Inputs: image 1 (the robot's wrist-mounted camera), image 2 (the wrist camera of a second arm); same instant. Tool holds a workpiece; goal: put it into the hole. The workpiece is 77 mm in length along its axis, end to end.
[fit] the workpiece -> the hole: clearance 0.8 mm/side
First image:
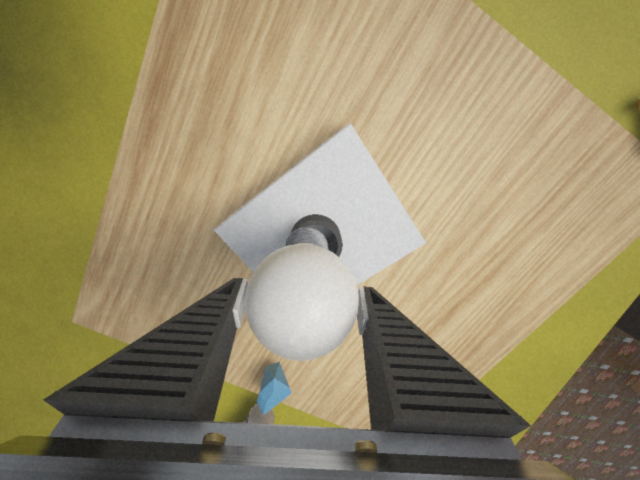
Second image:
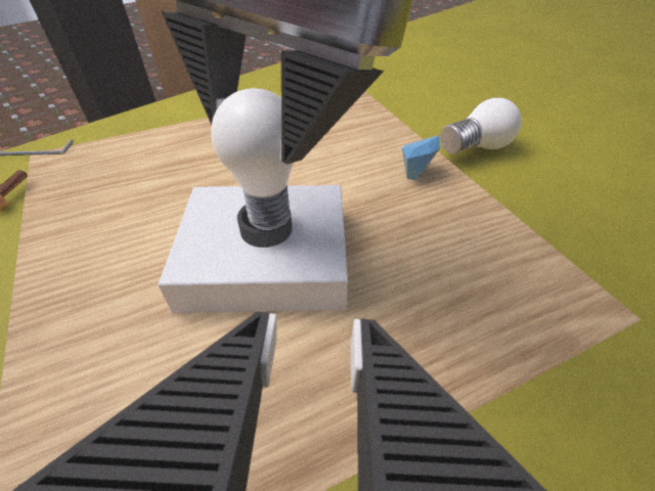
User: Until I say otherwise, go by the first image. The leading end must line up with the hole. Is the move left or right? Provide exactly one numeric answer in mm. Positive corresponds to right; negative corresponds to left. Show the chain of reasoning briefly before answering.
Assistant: Leading end at (306, 246), hole at (315, 246)
Gap along the axis ≈ 1.1 mm
Pushed straight in, it lands at (306, 245)
Its miss has a component of 8.7 px left
Scale that way ≈ 1.63 px/mm
Offset = 8.7 / 1.63 = 5.3 mm
Final answer: 5.3
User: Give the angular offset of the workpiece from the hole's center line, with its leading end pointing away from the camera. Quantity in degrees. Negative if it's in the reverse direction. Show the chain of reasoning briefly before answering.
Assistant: Leading end at (306, 246)
50 mm back along its center line: (302, 292)
If it were straight, that would be at (302, 292)
The difference has a component of 0.0 px towards the camera
At about 2.0 px/mm, that's 0.0 / 2.0 = 0.0 mm
Its rear end leans asin(0.0 / 50) = 0° that way
Final answer: 0
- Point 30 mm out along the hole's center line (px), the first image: (315, 269)
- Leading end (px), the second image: (269, 216)
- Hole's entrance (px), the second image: (264, 214)
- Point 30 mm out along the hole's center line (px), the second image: (257, 174)
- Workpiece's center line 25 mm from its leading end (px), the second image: (264, 183)
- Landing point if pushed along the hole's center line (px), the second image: (269, 218)
